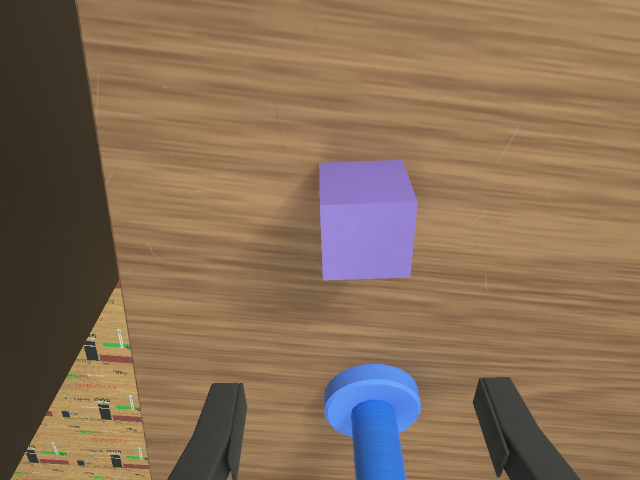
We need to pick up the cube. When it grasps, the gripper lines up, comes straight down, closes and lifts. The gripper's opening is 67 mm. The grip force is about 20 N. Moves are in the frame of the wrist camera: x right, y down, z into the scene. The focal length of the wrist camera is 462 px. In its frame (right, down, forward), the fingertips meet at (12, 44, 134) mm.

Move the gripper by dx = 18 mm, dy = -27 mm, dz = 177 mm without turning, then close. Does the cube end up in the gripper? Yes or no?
No

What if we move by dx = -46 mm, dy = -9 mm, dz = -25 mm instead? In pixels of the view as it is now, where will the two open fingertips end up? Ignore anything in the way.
(34, 390) and (315, 384)
